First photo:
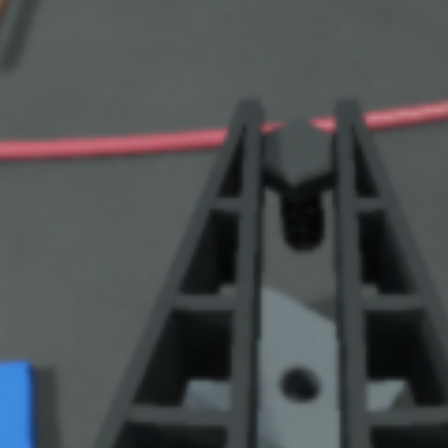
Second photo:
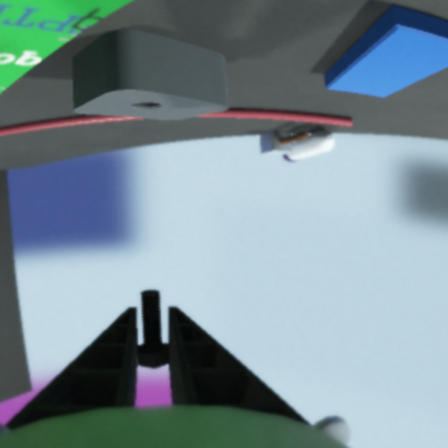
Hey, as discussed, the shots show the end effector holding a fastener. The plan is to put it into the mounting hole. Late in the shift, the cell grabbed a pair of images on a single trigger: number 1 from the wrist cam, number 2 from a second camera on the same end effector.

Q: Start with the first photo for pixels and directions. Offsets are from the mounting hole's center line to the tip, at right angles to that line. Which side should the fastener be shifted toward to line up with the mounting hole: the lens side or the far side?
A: the lens side

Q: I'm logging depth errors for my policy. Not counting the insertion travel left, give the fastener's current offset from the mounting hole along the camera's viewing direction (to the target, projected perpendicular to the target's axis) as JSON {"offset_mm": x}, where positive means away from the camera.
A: {"offset_mm": 2.7}

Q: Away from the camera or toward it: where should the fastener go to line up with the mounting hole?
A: Toward it

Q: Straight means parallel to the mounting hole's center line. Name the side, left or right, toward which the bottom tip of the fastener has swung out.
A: right

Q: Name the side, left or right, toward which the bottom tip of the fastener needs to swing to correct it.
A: left
